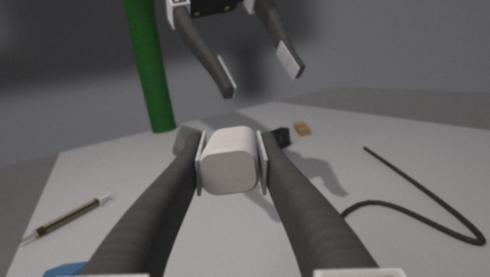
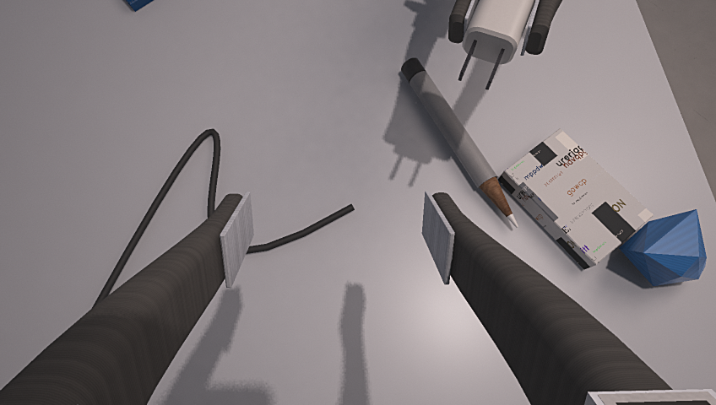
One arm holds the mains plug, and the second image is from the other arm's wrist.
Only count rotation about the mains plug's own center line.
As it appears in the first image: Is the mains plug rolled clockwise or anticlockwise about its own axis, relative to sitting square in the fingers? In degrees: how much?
8° anticlockwise

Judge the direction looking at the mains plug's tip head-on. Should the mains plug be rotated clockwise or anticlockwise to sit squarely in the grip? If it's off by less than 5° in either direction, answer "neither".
anticlockwise
